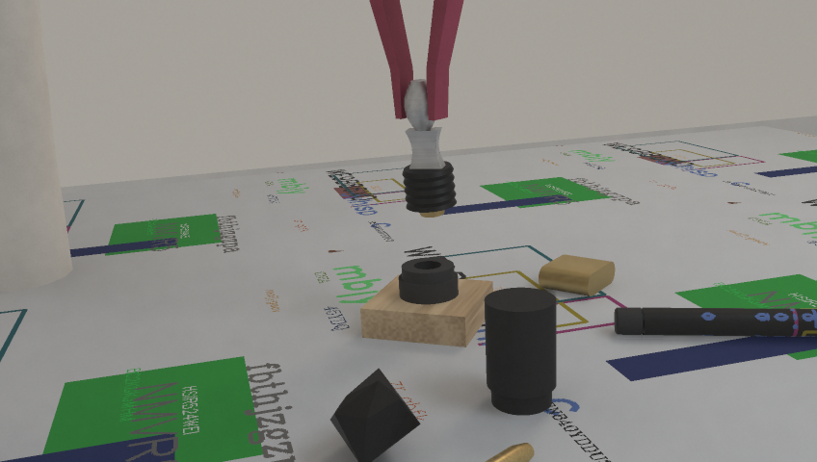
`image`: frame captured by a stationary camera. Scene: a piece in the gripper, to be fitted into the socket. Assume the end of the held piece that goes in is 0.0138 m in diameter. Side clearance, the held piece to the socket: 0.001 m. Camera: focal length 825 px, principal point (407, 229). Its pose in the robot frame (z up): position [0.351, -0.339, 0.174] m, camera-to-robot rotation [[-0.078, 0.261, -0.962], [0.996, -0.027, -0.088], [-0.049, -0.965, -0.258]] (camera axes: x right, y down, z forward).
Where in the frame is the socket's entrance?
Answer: (427, 265)

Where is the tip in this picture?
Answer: (432, 213)

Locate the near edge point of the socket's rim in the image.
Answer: (427, 269)

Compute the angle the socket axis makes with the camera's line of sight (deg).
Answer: 73

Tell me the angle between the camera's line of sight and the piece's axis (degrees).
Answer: 71

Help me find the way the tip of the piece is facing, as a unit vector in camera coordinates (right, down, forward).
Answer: [0.11, 0.94, 0.34]

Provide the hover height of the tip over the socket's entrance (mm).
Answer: 30

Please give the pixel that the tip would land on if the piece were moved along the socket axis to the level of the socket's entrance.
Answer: (434, 266)

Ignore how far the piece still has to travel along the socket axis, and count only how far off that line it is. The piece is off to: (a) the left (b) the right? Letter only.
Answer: b

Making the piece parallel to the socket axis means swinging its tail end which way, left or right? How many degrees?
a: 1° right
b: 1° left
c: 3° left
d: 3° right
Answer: d

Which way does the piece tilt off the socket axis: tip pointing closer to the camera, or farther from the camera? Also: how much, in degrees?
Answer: 5° farther

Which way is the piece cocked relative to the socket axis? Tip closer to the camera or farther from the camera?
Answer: farther

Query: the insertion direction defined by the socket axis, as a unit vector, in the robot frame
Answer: [0.00, 0.00, -1.00]

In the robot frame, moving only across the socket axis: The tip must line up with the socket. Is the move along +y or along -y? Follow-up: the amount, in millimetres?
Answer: 4 mm -y

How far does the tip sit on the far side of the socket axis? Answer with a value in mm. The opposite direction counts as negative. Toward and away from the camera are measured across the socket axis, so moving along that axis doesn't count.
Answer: -3

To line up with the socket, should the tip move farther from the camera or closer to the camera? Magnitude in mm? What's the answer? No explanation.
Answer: 3 mm farther

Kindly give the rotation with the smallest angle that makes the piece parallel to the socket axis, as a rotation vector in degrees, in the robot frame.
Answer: [-3, -5, 0]

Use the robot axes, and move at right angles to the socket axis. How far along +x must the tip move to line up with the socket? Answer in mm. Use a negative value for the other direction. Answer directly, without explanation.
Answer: -2

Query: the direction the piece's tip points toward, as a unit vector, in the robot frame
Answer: [-0.09, 0.05, -0.99]
